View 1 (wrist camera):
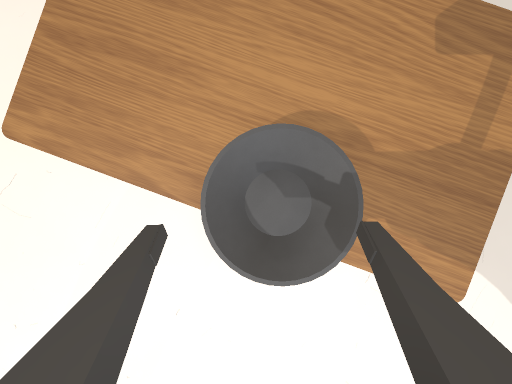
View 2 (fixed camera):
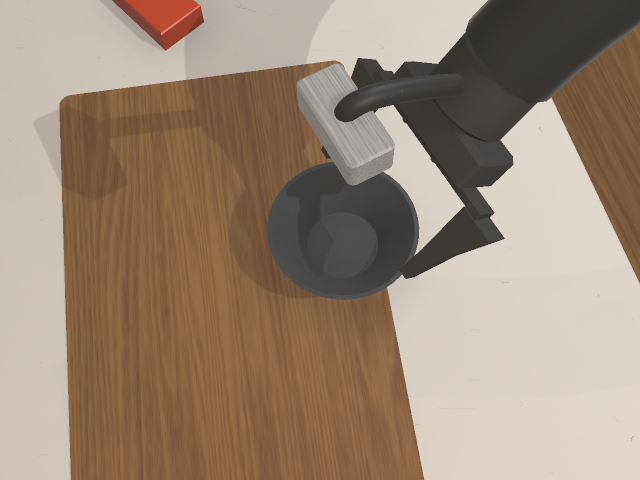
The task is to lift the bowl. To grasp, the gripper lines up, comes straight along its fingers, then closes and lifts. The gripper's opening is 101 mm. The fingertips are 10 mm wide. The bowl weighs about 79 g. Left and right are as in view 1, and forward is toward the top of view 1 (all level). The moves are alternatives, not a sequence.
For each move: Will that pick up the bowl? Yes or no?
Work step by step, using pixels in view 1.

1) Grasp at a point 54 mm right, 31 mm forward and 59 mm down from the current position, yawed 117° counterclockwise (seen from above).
Open fingertips: (300, 119) and (362, 233)
Their height above the table: 22 mm
Way in: clear.
The fingers overlap it by 19 mm from their tips.
They meet a corner or a slope.
That's too steep for friction to hold.
Answer: No

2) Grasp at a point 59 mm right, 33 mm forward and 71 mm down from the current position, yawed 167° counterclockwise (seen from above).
Open fingertips: (272, 162) and (393, 187)
Their height above the table: 11 mm
Way in: a finger hits the bowl at (281, 124).
Answer: No
